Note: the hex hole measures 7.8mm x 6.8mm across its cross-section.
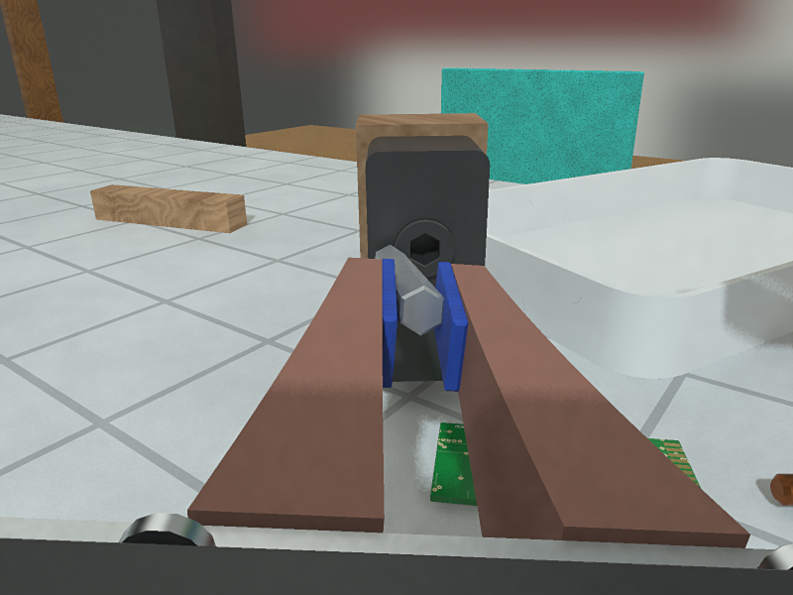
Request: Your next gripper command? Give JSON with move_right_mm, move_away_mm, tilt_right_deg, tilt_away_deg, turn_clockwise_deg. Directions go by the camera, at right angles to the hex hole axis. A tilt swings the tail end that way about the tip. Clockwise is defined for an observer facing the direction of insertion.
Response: {"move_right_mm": 8.6, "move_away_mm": -0.9, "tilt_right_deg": -6, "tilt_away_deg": 11, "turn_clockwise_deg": -5}

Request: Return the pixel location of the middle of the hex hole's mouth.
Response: (425, 250)

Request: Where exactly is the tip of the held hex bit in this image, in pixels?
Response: (389, 260)

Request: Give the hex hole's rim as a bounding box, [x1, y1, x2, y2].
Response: [410, 235, 439, 265]

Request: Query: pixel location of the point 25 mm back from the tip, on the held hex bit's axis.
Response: (401, 278)

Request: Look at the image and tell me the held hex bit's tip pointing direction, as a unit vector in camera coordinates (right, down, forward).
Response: [-0.10, -0.20, 0.98]

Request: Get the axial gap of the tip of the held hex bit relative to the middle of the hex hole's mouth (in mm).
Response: 2.0

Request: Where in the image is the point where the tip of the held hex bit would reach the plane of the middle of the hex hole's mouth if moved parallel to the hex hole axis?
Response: (389, 257)
